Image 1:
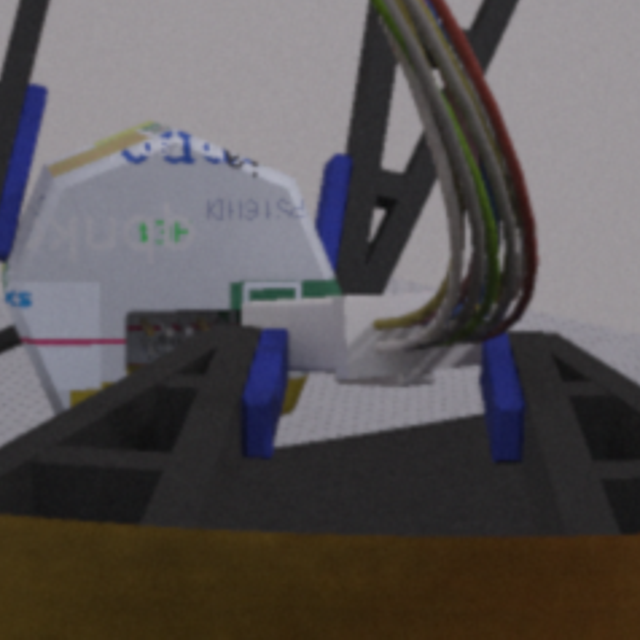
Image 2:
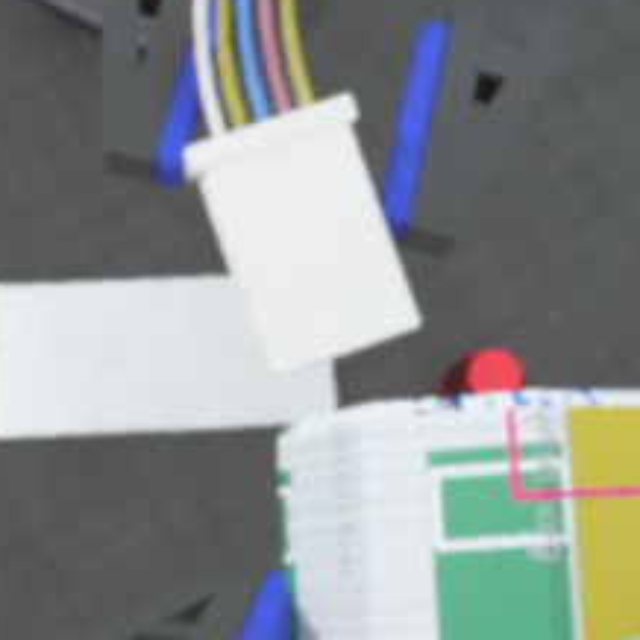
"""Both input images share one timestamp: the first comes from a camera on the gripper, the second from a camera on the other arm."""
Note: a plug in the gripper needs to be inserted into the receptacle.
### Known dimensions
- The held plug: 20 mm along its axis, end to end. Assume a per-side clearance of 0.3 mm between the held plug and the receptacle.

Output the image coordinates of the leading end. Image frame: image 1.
(299, 331)
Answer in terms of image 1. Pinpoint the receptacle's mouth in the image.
(191, 343)
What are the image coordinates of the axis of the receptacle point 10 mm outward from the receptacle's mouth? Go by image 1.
(206, 362)
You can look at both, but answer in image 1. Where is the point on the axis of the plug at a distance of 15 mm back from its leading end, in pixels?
(382, 332)
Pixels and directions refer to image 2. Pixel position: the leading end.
(344, 352)
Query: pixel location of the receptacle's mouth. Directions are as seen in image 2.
(458, 423)
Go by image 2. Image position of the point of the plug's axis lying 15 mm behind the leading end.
(284, 185)
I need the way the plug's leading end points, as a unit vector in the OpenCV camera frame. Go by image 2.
[0.34, 0.94, -0.08]
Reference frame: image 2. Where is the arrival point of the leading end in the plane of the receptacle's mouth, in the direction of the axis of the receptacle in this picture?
(348, 424)
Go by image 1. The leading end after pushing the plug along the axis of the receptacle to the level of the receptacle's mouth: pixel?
(286, 321)
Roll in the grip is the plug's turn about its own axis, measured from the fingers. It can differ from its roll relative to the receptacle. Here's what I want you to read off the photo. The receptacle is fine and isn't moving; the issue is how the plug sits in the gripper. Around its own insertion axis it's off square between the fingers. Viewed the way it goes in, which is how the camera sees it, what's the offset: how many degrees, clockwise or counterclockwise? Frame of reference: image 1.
5 degrees counterclockwise
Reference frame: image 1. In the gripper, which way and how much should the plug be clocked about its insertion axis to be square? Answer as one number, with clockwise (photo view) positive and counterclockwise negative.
5°
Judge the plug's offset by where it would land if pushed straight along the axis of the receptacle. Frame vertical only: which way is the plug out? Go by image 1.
Toward the top
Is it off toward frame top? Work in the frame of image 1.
Yes
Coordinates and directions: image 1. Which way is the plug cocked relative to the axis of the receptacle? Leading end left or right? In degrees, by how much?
18° left
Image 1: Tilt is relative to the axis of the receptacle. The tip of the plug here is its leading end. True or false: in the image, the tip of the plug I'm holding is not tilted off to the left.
False
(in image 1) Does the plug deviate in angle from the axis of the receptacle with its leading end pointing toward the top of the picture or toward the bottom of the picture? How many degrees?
8° down
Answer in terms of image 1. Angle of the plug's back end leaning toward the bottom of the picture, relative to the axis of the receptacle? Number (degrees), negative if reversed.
-8
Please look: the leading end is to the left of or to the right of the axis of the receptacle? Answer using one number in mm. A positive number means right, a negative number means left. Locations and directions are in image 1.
10
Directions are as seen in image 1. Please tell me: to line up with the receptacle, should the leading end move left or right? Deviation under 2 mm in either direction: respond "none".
left
